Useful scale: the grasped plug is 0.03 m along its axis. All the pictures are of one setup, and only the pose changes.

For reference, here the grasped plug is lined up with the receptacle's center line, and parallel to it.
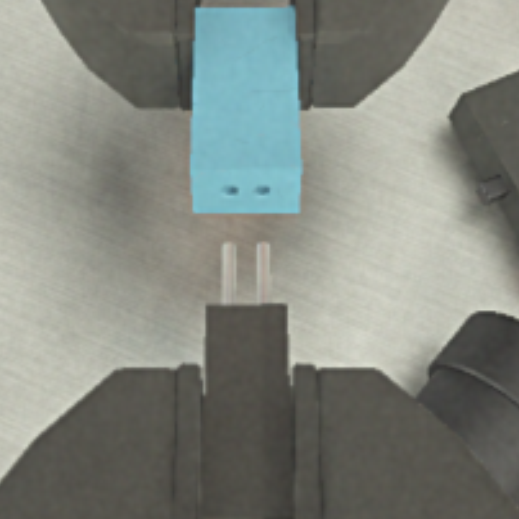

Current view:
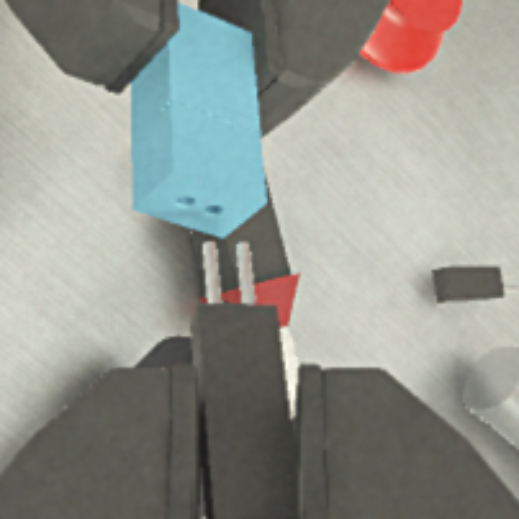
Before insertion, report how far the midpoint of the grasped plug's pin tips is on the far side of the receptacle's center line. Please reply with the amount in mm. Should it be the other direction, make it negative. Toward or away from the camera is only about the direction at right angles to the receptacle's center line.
0.9

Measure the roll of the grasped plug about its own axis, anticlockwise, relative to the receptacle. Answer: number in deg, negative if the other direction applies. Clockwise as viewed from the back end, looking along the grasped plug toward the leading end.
25

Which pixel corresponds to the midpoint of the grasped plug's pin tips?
(226, 245)

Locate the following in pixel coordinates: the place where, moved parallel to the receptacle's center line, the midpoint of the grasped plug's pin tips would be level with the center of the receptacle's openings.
(223, 209)

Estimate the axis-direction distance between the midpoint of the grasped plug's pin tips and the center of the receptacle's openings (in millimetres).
4.4 mm

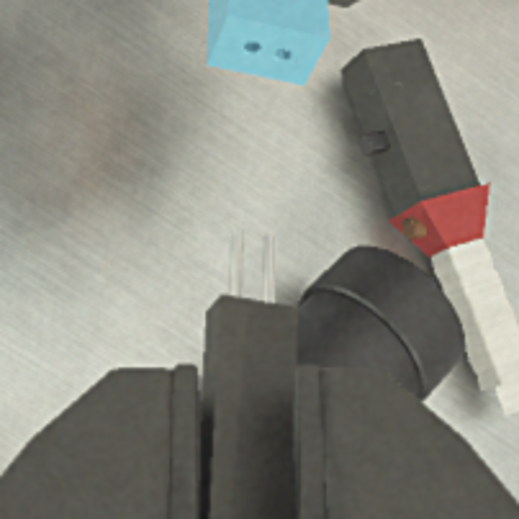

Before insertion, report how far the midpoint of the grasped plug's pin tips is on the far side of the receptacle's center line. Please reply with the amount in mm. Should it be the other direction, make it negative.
4.6

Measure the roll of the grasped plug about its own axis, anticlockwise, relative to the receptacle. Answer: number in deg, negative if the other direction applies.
-2

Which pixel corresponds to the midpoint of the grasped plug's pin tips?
(253, 234)

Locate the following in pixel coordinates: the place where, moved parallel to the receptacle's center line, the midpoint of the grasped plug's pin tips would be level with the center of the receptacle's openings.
(252, 80)

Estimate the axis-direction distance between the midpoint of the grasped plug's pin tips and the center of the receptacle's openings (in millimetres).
21.3 mm

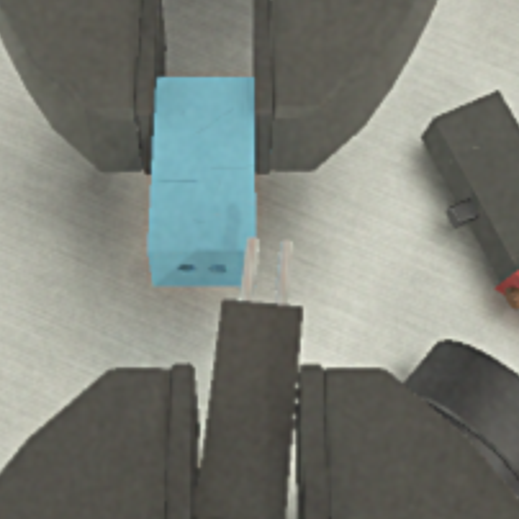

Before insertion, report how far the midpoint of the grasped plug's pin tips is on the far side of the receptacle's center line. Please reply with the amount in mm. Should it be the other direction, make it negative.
-8.6

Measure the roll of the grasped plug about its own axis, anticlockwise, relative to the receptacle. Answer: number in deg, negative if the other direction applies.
0

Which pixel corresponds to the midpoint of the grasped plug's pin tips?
(270, 242)

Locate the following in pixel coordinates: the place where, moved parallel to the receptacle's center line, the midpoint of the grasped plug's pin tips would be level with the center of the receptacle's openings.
(269, 229)

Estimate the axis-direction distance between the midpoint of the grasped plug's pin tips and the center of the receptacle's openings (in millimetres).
1.5 mm

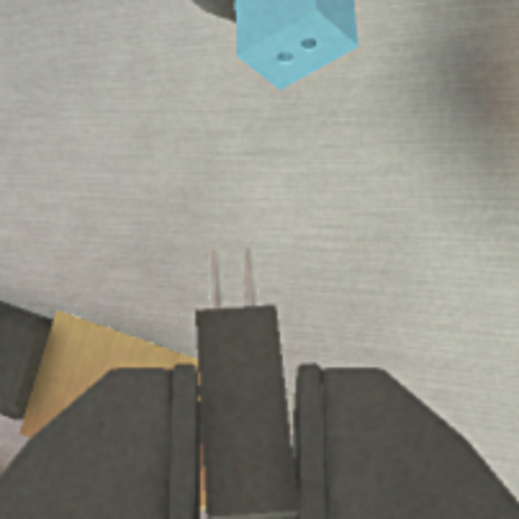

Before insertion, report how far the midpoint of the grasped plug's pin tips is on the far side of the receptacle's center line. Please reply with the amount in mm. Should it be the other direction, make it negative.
2.5

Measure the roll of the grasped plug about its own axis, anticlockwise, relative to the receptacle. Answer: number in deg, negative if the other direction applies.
-40

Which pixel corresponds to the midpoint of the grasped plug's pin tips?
(230, 252)

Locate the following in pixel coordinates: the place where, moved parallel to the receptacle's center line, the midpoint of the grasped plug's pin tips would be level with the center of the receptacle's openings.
(228, 68)

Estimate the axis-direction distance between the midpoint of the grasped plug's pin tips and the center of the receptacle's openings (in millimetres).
25.6 mm
